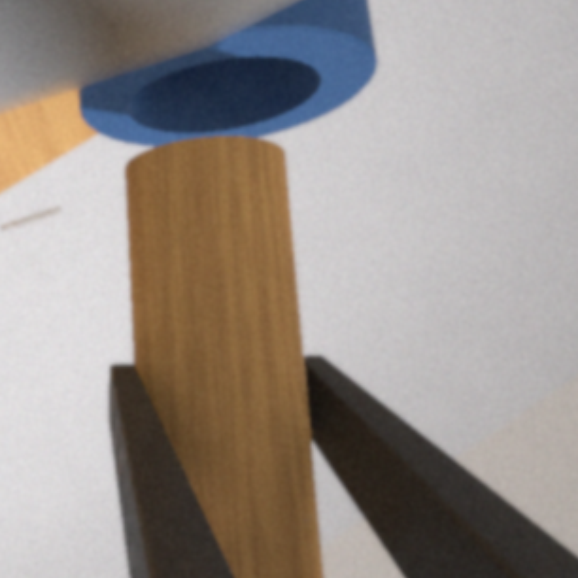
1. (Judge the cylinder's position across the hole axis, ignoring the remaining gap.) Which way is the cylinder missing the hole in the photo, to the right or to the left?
It's missing it to the left.
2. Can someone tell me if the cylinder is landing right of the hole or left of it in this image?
It's landing left of it.
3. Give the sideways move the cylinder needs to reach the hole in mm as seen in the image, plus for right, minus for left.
+3.0 mm
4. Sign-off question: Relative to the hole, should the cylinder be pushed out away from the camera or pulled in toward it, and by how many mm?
Out away from the camera, 3.9 mm
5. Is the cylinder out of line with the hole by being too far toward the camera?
Yes
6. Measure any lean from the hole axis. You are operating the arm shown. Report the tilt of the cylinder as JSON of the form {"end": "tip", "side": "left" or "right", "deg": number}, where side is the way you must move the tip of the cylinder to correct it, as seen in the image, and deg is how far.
{"end": "tip", "side": "left", "deg": 2}
